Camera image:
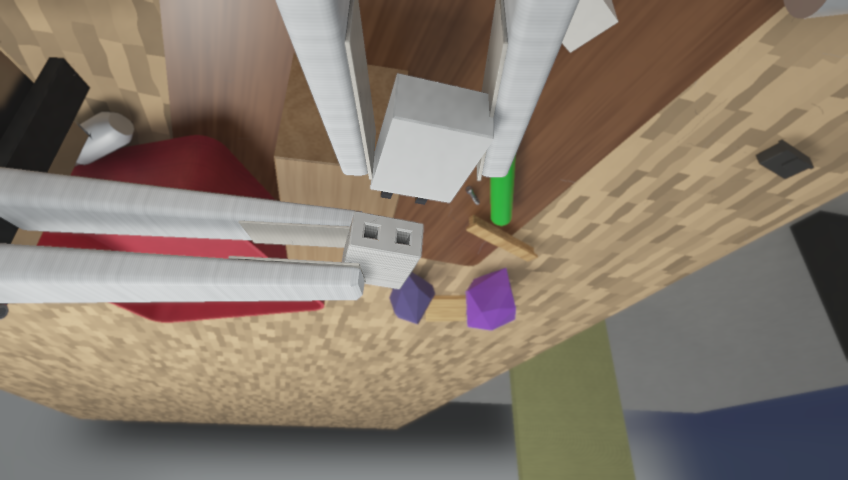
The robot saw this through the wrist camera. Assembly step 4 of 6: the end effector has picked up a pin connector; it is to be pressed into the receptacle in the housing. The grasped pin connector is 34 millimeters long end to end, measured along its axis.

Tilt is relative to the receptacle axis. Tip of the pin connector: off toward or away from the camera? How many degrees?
Away, 4°
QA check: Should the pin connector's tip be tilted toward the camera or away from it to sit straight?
The tip should be tilted 4° toward the camera.
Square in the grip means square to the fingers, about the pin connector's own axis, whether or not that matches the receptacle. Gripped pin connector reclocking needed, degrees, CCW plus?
+3°
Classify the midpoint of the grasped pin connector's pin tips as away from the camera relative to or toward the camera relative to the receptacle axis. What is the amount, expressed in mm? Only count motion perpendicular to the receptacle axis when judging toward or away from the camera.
away, 5.1 mm
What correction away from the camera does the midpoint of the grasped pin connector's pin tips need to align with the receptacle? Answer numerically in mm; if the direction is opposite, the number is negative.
-5.1
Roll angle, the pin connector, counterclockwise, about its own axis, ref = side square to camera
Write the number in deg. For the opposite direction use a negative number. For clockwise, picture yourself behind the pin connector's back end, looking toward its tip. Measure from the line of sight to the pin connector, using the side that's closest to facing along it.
18
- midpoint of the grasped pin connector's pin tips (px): (403, 196)
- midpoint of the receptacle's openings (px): (387, 233)
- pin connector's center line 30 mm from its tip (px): (439, 119)
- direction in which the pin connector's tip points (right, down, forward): [-0.25, 0.35, 0.90]
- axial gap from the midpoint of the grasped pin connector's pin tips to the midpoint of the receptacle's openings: 10.3 mm
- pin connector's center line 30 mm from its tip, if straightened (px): (441, 111)
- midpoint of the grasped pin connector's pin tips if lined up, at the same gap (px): (396, 214)
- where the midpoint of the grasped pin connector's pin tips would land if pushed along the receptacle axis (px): (393, 216)
